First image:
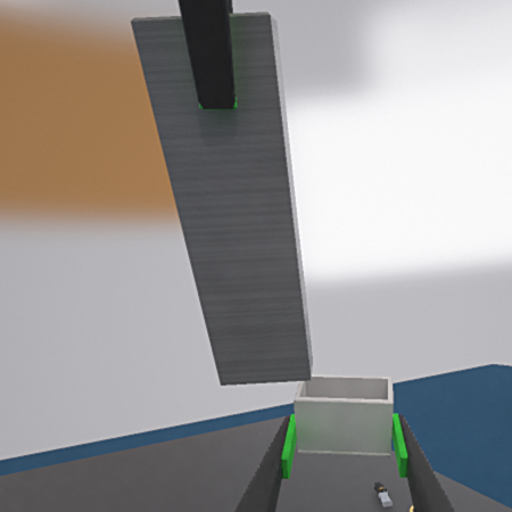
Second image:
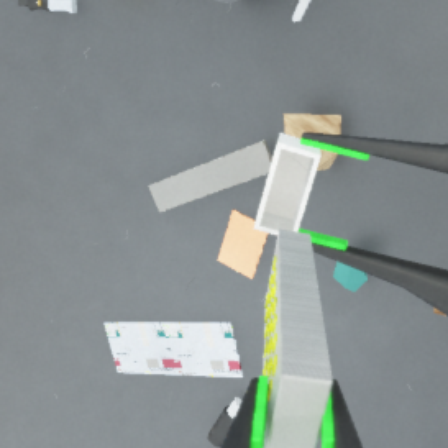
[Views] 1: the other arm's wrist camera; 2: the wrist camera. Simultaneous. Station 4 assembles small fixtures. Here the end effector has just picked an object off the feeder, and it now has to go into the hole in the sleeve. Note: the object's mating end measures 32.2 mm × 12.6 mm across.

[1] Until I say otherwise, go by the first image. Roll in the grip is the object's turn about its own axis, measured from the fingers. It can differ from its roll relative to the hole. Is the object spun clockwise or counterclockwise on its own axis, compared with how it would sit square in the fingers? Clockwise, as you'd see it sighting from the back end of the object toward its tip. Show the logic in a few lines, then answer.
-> Across its tip, its midline runs from (226, 376) to (310, 371)
Square in the fingers, that would run from (225, 380) to (310, 367)
So it's rolled about 9° clockwise
Final answer: clockwise
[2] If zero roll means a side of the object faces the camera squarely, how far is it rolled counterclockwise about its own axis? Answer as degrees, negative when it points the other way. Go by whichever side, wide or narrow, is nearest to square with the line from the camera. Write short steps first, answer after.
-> Across its tip, its midline runs from (226, 376) to (310, 371)
Square to the camera, that would run from (225, 381) to (310, 365)
So it's rolled about 13° clockwise
Final answer: -13
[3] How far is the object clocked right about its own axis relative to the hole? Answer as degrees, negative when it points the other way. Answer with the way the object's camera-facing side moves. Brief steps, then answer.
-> Across its tip, its midline runs from (226, 376) to (310, 371)
Matched to the hole, that would run from (227, 373) to (310, 373)
So it's rolled about 5° right
Final answer: 5
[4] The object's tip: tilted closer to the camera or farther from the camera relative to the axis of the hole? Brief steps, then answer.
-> Tip at (268, 373)
50 mm back along its center line: (245, 242)
If it were straight, that would be at (253, 239)
The difference has a component of 2.2 px closer to the camera
At about 0.91 px/mm, that's 2.2 / 0.91 = 2.4 mm
Its back end leans asin(2.4 / 50) = 3° that way, so its tip points farther from the camera
Final answer: farther
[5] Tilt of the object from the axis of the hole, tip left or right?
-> right
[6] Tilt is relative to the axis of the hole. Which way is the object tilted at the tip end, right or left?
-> Right
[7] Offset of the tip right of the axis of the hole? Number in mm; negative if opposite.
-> -28.4
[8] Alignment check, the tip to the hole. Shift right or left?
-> right
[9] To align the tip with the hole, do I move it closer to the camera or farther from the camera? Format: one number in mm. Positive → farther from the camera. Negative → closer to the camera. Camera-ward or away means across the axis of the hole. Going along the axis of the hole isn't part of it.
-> 3.1
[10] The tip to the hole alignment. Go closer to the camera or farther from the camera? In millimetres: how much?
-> farther, 3.1 mm
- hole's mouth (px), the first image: (344, 387)
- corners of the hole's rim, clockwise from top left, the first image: (305, 376), (387, 378), (388, 399), (299, 397)
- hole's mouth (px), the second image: (286, 192)
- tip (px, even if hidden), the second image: (287, 267)
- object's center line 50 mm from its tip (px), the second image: (290, 325)
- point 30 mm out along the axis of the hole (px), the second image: (284, 212)
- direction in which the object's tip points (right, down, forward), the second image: [-0.08, -0.40, 0.91]
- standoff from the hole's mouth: 10.9 mm
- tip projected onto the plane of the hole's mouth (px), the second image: (287, 258)
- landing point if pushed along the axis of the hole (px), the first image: (271, 398)
